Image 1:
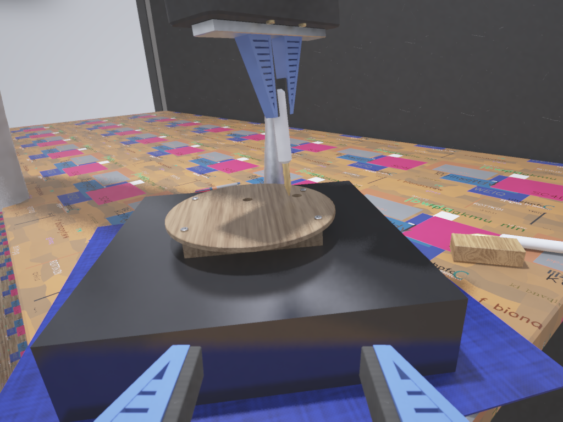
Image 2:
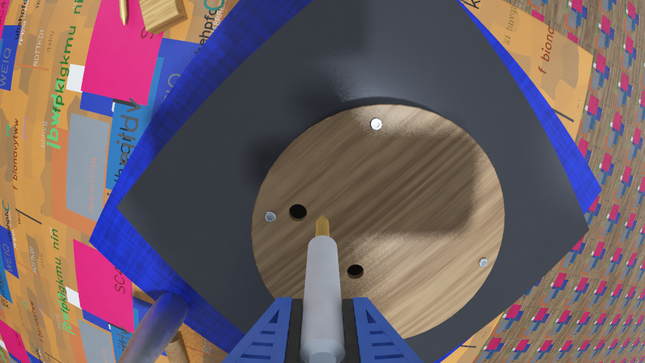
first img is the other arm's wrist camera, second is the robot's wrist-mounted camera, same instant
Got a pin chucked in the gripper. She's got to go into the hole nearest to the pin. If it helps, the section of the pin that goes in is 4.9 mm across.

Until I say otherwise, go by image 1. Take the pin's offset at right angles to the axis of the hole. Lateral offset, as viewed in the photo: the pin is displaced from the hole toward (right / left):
Left
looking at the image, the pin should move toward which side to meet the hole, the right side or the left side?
the right side
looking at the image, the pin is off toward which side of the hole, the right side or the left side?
the left side
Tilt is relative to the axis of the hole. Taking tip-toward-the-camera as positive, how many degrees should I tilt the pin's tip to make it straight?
-2 degrees
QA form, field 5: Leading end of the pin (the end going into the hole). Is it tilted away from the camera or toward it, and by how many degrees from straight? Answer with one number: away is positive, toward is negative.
-2°
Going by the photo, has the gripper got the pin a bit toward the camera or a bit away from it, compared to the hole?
A bit toward the camera, 8 mm.
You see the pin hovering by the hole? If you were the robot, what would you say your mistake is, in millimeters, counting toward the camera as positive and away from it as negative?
+8 mm
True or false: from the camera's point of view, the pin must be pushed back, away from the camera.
True
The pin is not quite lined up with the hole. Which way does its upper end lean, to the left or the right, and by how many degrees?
To the left, 4°
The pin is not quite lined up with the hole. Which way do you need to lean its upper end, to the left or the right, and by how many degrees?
To the right, 4°
